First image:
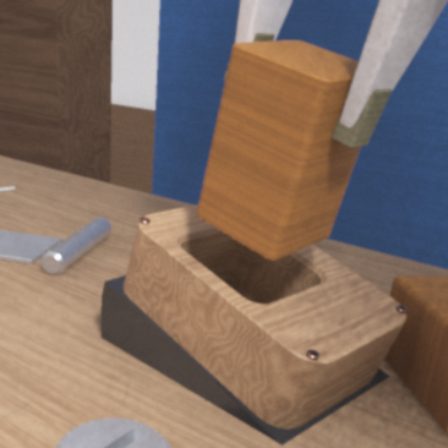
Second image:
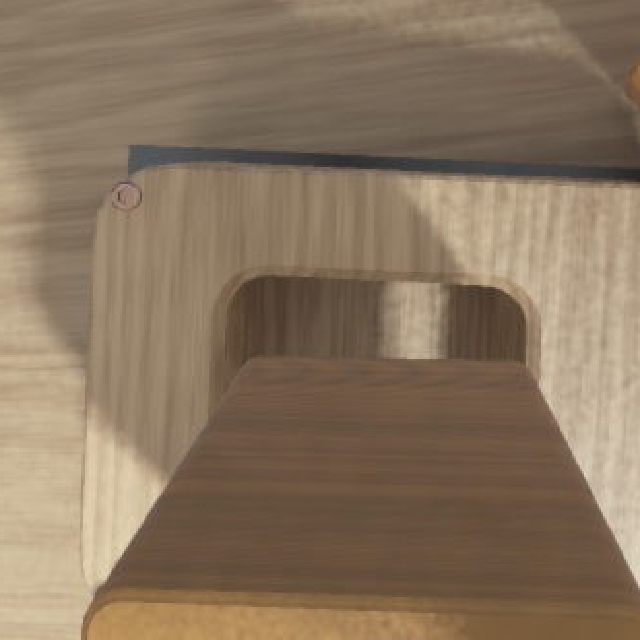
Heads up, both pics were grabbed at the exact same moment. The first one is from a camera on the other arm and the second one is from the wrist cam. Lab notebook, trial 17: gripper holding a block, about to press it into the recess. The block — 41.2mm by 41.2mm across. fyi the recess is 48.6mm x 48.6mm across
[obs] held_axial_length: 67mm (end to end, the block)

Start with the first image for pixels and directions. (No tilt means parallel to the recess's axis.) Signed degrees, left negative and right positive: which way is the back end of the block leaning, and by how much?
-4°
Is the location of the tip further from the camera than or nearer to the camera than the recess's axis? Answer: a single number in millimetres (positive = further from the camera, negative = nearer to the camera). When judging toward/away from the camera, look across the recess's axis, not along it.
-4
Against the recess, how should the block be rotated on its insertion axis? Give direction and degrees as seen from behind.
Clockwise 3°
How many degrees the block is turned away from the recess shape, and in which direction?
3° counterclockwise
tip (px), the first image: (263, 226)
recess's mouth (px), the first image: (252, 258)
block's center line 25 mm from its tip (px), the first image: (279, 169)
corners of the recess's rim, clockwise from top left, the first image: (175, 239), (249, 221), (328, 277), (257, 304)
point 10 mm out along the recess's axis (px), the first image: (260, 239)
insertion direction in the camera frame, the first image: [-0.24, 0.80, 0.55]
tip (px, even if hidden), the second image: (385, 501)
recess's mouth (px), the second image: (371, 434)
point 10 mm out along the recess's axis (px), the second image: (373, 454)
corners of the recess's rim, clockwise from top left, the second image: (226, 275), (531, 289), (516, 593), (212, 578)
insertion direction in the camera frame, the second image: [0.01, -0.01, 1.00]
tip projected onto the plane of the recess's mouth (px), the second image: (380, 460)
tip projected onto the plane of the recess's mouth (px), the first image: (249, 262)
